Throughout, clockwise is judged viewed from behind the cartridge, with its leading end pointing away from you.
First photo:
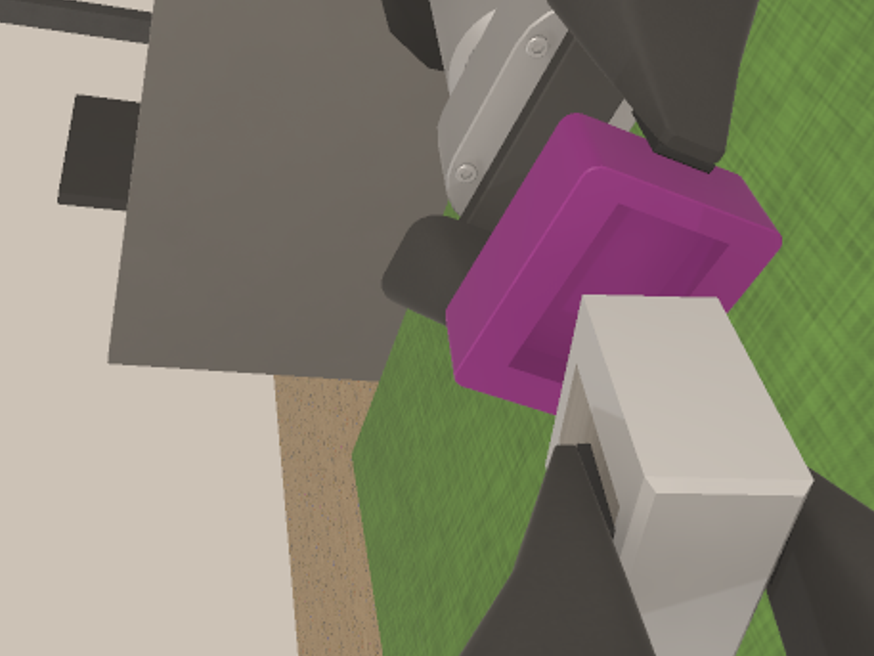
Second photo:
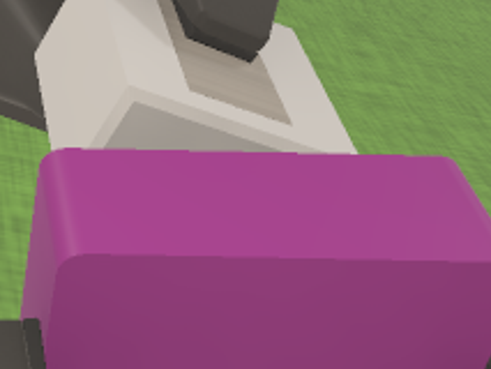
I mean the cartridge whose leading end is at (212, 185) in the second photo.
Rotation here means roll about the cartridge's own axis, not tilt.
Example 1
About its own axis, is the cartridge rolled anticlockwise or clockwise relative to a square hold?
clockwise
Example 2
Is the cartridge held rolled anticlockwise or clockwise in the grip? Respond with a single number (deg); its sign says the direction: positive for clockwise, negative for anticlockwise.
2.2
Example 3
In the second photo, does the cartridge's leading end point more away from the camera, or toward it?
toward
